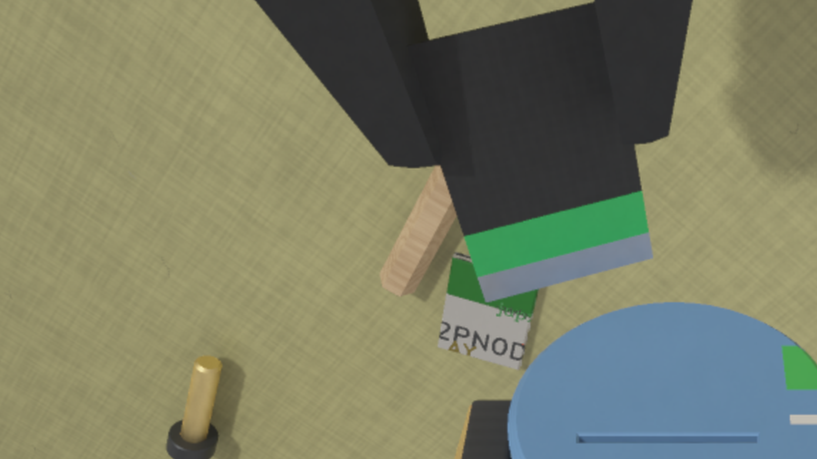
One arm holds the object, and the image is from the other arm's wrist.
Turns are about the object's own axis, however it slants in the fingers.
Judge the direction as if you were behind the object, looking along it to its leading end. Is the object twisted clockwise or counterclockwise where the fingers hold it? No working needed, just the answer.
Counterclockwise
